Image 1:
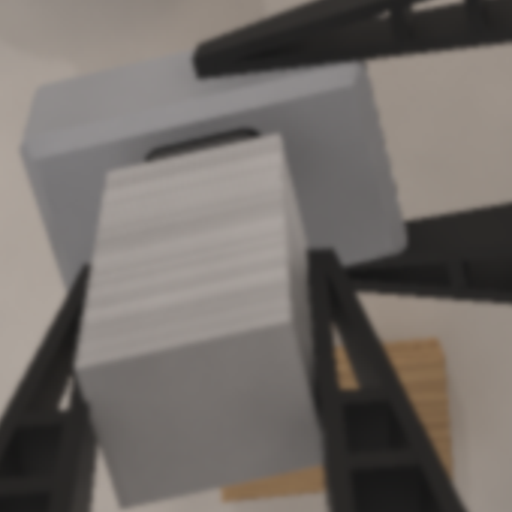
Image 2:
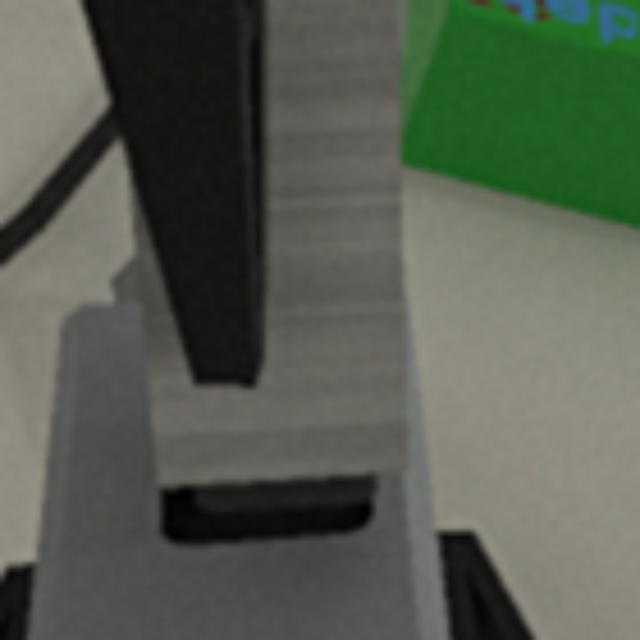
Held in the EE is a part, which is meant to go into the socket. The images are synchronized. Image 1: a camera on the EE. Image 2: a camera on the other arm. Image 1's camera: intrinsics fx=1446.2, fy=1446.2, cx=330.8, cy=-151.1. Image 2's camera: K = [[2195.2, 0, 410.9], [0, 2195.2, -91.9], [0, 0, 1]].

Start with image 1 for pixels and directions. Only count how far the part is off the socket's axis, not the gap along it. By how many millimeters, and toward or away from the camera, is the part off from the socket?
1.5 mm toward the camera.
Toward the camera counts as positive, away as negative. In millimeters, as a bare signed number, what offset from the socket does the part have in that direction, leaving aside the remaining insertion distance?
1.5
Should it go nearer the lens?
No
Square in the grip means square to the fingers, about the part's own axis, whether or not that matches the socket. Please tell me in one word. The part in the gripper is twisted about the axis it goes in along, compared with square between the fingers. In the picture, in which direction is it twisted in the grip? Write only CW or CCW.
CCW
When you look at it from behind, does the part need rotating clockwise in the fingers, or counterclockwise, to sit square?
clockwise
